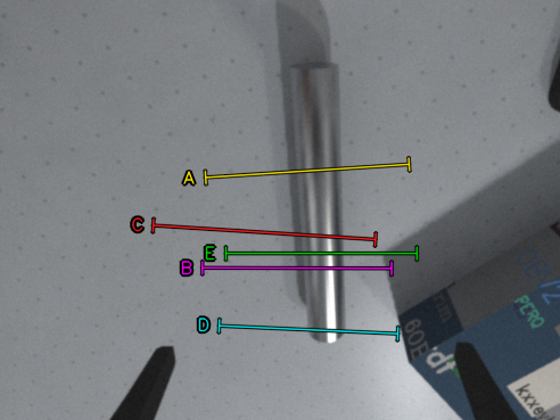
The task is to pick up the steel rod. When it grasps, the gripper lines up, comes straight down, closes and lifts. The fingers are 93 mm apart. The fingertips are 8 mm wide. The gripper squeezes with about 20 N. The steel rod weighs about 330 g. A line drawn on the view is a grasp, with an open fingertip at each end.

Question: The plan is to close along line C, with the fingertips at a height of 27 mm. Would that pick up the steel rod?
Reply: No.
